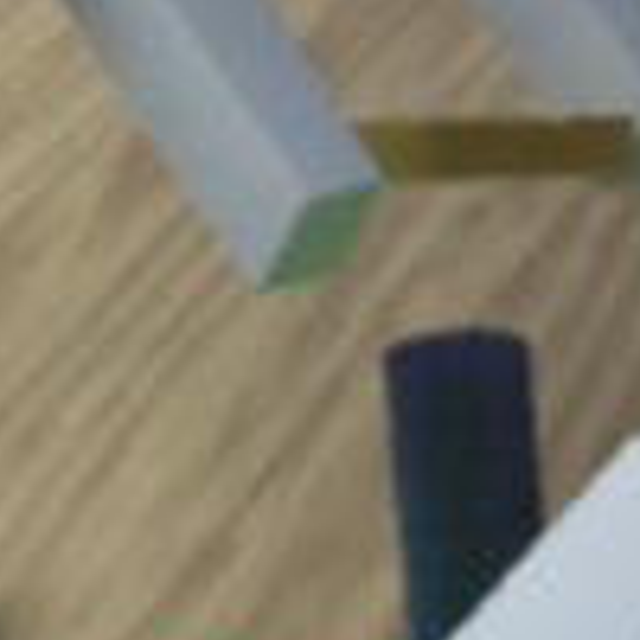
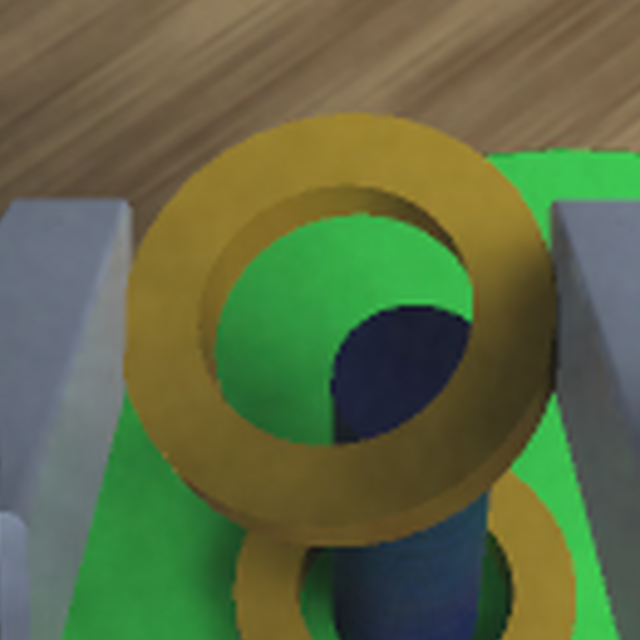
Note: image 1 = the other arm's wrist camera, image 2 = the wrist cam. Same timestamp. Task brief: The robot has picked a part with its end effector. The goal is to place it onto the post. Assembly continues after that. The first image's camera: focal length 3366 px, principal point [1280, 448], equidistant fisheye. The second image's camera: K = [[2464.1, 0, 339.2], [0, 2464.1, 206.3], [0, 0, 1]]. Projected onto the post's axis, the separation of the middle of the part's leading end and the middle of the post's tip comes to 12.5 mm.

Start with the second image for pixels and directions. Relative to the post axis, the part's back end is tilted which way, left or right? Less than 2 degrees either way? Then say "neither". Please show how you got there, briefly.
Leading end at [347, 339]
10 mm back along its center line: [318, 281]
If it were straight, that would be at [348, 258]
The difference has a component of 28.5 px left
At about 16.14 px/mm, that's 28.5 / 16.14 = 1.8 mm
Its back end leans asin(1.8 / 10) = 10° that way, so its leading end points right
=> Left
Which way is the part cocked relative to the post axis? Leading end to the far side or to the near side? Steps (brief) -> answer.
Leading end at [347, 339]
10 mm back along its center line: [318, 281]
If it were straight, that would be at [348, 258]
The difference has a component of 21.1 px to the near side
At about 13.74 px/mm, that's 21.1 / 13.74 = 1.5 mm
Its back end leans asin(1.5 / 10) = 9° that way, so its leading end points to the far side
=> Far side
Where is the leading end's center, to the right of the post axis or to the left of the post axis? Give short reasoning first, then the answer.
Leading end at [347, 339], post at [417, 378]
Gap along the axis ≈ 12.5 mm
Pushed straight on, it lands at [347, 430]
Its miss has a component of 68.1 px left
Scale that way ≈ 14.25 px/mm
Offset = 68.1 / 14.25 = 4.8 mm
=> Left
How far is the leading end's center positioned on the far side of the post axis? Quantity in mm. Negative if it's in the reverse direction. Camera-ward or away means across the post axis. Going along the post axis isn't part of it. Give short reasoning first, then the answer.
The second image: leading end at [347, 339], post at [417, 378]
The first image: leading end at [460, 177], post at [455, 350]
Let g be the gap along the axis, d the offset away from the second image's camera, and s the offset to the right in the second image
s ≈ -4.8 mm
In the second image it looks 2.3 mm out along the axis: 0.49 g + 0.87 d + 0.02 s = 2.3
In the first image it looks 13.8 mm out along the axis: 0.95 g - 0.24 d - 0.17 s = 13.8
Solving: g = 12.6 mm, d = -4.3 mm
=> -4.3
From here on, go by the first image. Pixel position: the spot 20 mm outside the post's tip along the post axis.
[437, 106]
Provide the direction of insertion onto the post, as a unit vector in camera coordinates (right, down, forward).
[0.00, 0.94, 0.33]
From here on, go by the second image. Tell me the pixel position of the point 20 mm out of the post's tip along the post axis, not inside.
[425, 224]
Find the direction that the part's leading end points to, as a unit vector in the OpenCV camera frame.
[0.18, 0.41, 0.89]
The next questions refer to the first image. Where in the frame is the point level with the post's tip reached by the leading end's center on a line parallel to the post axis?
[471, 326]
